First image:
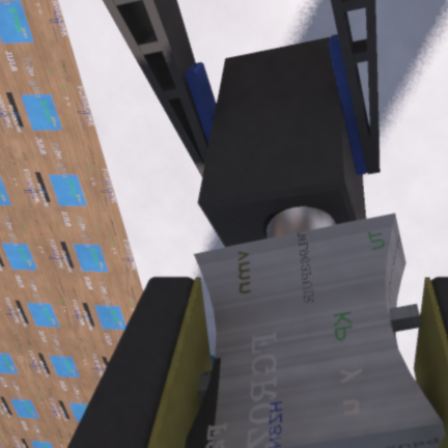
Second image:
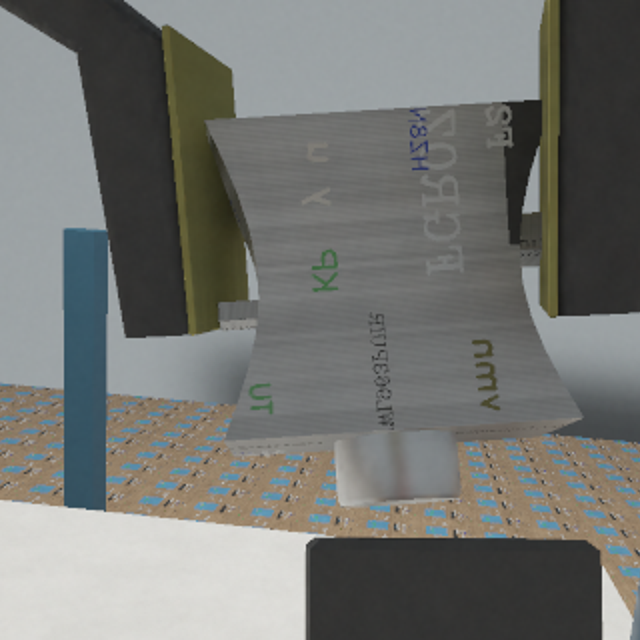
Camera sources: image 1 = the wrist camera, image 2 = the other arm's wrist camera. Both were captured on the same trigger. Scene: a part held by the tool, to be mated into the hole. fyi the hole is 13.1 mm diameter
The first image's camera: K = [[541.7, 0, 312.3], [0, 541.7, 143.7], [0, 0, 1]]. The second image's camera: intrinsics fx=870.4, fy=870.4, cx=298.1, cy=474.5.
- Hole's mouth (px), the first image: (295, 228)
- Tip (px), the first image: (301, 227)
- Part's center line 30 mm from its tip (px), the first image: (313, 397)
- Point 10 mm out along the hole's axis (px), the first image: (294, 273)
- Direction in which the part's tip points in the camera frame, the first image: [-0.07, -0.70, 0.71]
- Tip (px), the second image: (399, 502)
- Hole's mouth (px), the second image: (416, 538)
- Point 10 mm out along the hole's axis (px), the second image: (416, 447)
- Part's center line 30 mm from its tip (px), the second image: (378, 220)
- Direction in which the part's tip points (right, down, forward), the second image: [0.07, 0.99, -0.08]
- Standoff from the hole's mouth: 4 mm
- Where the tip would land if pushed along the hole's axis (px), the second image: (399, 538)
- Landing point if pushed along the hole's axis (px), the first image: (301, 211)

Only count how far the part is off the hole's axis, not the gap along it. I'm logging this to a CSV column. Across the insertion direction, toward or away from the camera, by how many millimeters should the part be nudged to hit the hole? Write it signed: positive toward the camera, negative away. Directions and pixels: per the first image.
-5

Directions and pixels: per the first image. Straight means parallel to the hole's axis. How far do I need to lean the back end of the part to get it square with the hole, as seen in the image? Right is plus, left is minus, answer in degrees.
-4.1°

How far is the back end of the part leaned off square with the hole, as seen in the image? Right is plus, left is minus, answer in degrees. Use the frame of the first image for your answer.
4.1°
